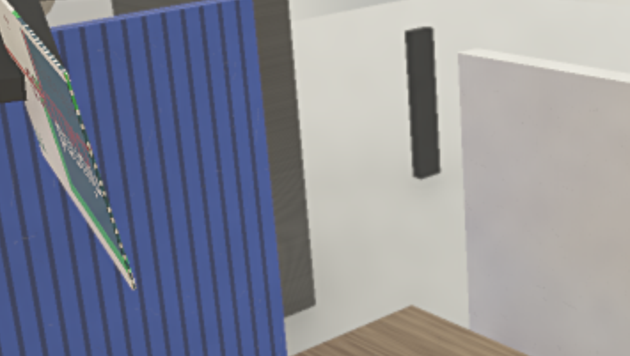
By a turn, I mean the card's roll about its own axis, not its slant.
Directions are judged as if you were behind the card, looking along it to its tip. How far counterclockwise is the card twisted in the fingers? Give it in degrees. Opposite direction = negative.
-12
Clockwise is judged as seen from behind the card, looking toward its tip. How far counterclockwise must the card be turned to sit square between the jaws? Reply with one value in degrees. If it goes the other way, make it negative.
+12
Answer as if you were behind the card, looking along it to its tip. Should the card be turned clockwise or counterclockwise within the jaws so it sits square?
counterclockwise
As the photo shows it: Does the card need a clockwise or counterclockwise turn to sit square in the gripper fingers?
clockwise
